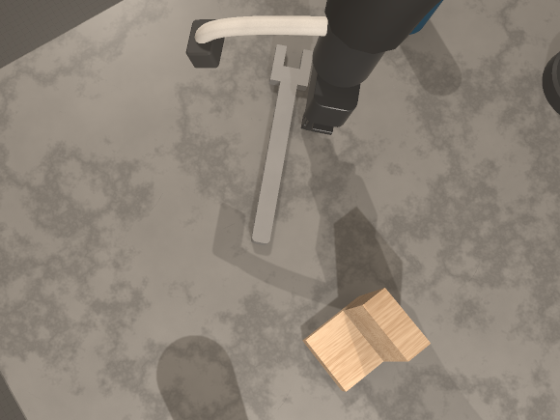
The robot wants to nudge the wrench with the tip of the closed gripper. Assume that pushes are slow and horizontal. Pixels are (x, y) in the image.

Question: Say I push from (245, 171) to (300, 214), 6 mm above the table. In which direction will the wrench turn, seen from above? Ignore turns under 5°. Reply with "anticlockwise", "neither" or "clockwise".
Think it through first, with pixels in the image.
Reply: In the image, it goes mostly right.
The center of mass is at (279, 134).
The push's line passes below the center of mass.
Pushing right, below the center of mass, turns it counterclockwise.
Answer: anticlockwise
